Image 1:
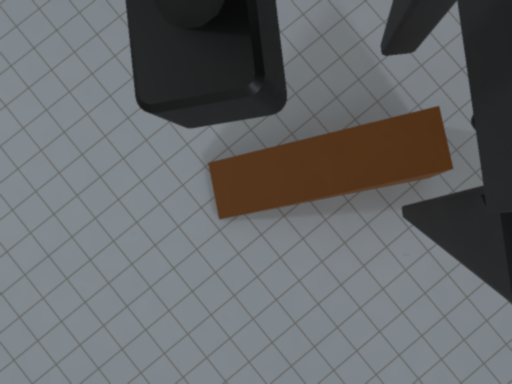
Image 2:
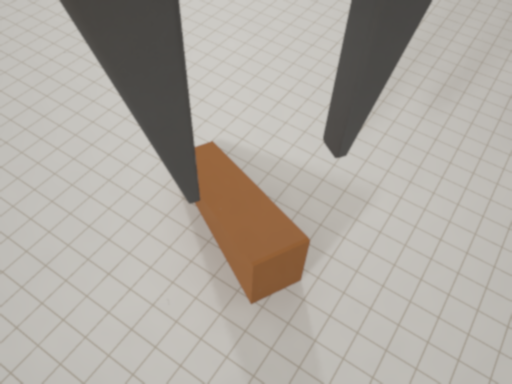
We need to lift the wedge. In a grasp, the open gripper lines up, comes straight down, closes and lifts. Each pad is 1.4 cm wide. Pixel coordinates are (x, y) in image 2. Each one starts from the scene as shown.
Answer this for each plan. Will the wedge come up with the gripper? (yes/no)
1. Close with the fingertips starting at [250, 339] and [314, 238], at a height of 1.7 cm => no
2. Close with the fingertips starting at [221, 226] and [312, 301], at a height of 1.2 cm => no
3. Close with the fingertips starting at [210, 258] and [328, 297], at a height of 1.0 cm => no
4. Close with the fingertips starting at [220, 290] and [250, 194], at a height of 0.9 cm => no
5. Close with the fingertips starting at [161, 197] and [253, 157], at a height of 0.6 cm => yes
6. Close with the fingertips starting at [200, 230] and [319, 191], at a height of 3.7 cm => no
